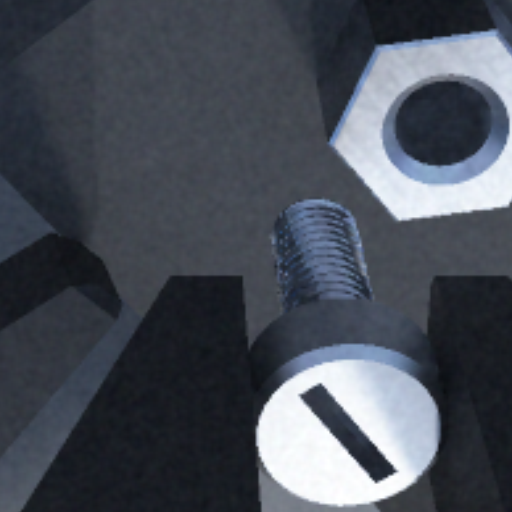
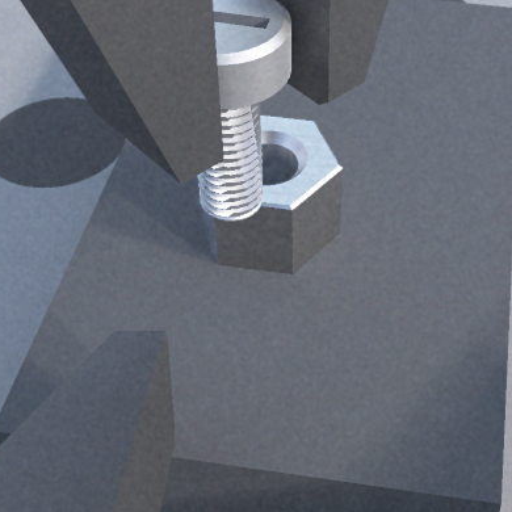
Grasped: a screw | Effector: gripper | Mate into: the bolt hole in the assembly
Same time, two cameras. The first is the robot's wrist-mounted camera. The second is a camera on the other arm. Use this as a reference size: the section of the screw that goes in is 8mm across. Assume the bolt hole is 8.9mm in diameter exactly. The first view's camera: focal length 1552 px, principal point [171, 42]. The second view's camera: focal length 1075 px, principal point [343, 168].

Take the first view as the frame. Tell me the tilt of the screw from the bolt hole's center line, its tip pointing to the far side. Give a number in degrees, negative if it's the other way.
0
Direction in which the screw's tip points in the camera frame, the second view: [-0.03, 0.75, 0.67]
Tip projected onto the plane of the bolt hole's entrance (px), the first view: [310, 205]
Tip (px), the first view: [314, 233]
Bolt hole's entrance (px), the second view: [266, 157]
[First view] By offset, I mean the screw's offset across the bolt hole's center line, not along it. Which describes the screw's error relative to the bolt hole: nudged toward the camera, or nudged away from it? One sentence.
It's nudged away from the camera.
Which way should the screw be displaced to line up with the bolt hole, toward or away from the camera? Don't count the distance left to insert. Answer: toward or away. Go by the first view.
toward
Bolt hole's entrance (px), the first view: [445, 130]
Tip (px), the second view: [231, 200]
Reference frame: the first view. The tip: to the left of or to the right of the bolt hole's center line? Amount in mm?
Left, 13.6 mm
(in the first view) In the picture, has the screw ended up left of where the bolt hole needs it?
Yes
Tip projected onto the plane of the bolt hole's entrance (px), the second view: [233, 228]
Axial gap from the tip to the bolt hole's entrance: 4.9 mm
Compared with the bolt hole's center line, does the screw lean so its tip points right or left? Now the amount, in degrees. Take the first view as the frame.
0°
